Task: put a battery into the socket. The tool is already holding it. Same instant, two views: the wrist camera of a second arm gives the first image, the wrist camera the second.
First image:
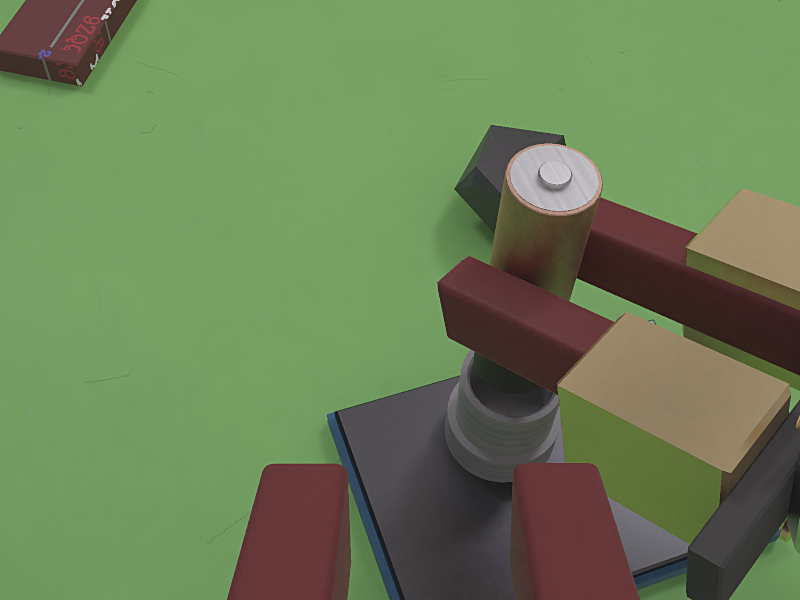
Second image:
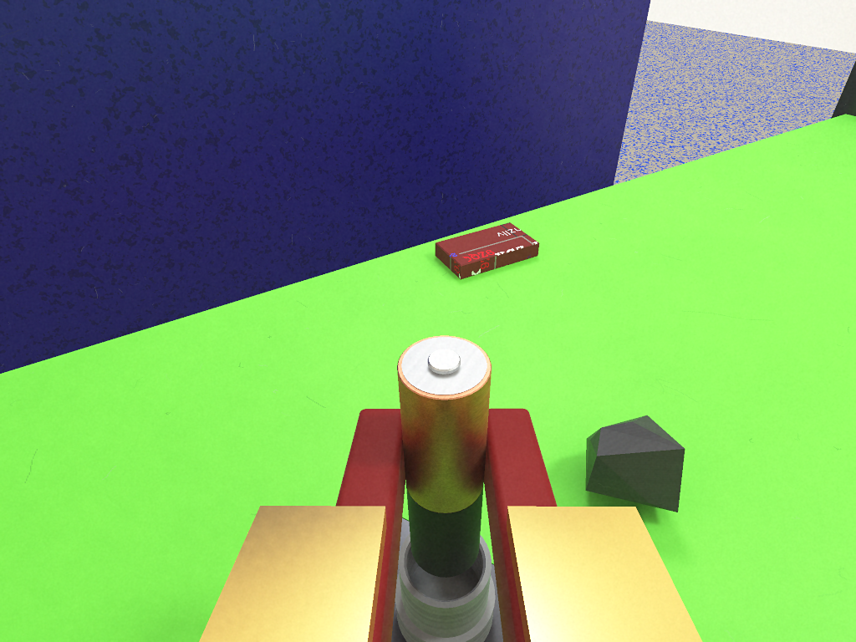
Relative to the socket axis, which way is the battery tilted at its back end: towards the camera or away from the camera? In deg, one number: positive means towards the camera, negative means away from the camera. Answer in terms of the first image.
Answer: 0
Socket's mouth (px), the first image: (512,377)
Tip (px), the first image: (511,361)
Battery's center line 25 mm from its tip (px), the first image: (525,301)
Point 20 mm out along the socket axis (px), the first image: (523,331)
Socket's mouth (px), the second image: (444,560)
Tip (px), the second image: (445,544)
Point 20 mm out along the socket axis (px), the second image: (444,518)
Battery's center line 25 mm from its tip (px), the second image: (444,488)
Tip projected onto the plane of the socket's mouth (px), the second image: (445,555)
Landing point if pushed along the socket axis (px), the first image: (508,374)
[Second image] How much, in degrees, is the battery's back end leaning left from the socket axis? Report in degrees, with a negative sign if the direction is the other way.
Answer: 0
